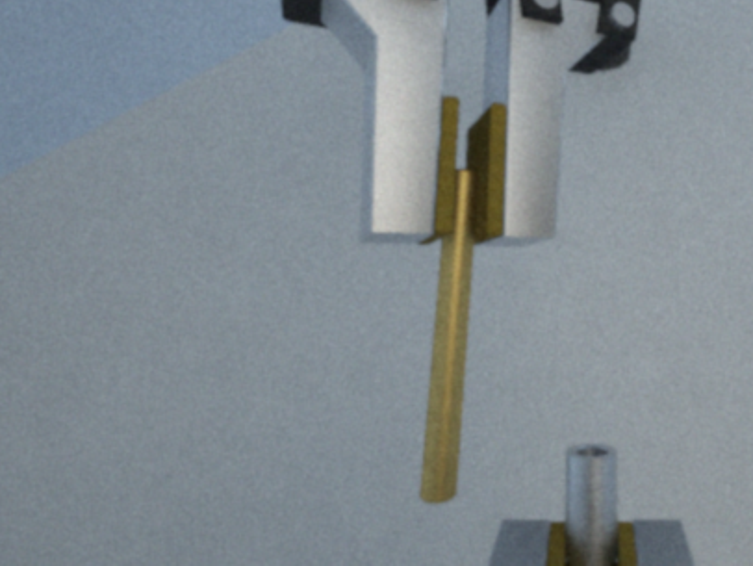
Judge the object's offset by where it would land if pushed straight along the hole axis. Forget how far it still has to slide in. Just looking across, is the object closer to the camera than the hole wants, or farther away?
closer
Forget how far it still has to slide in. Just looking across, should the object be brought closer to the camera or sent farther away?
farther away
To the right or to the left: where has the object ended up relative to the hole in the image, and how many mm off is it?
To the left, 23.0 mm
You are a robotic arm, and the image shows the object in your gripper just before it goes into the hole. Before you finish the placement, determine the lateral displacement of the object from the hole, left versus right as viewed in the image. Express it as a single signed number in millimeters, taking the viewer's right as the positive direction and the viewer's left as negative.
-23.0 mm
